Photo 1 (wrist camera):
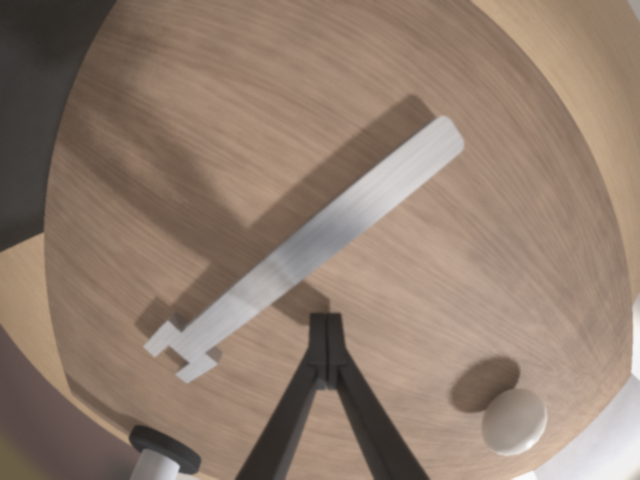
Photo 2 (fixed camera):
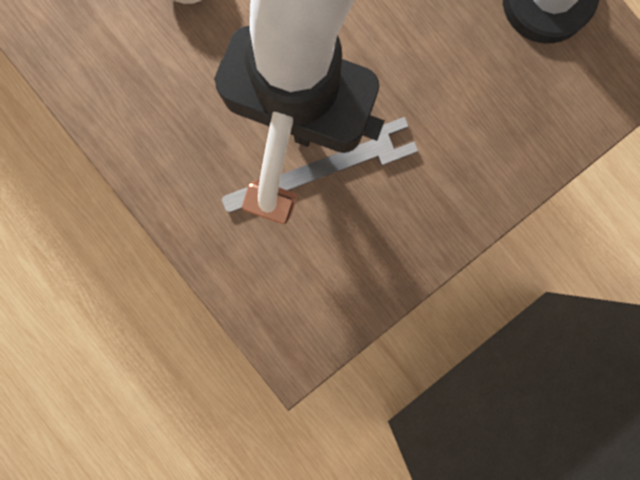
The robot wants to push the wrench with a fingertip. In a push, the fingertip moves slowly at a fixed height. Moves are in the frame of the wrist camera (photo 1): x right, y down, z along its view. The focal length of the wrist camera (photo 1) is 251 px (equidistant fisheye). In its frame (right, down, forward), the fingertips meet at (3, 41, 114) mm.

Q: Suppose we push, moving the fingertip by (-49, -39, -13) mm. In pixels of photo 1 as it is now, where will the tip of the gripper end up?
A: (212, 244)

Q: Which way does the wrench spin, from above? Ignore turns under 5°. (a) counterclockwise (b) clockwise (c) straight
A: a
